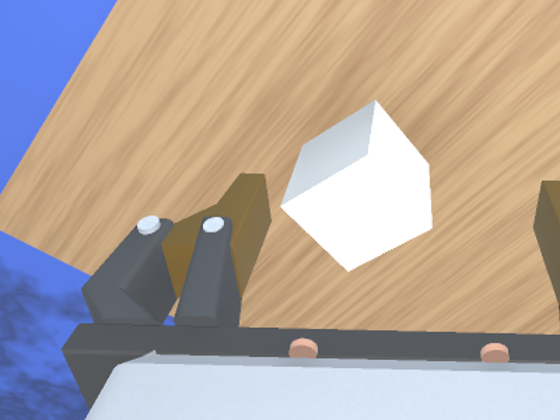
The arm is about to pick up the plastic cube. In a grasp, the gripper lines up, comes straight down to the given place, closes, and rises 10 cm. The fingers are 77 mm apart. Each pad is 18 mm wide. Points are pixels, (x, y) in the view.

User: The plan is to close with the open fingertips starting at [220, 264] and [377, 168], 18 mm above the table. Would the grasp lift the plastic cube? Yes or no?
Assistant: No
